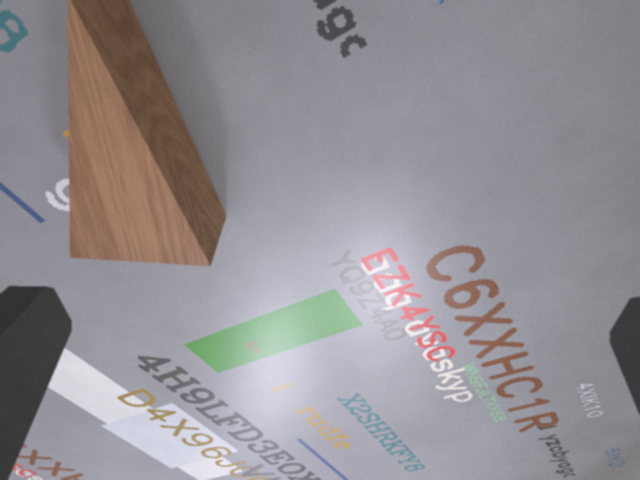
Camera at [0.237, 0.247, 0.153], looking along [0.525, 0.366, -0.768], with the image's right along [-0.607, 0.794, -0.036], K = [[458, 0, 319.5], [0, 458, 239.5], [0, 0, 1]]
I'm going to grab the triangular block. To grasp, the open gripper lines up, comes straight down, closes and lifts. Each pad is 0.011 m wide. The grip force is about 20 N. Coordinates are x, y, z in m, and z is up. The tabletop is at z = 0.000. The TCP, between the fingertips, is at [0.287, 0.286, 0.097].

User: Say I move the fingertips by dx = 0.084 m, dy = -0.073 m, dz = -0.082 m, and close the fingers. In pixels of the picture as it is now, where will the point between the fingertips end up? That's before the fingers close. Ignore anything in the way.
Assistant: [30, 170]

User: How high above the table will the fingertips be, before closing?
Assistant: 0.015 m

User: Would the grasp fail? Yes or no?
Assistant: Yes
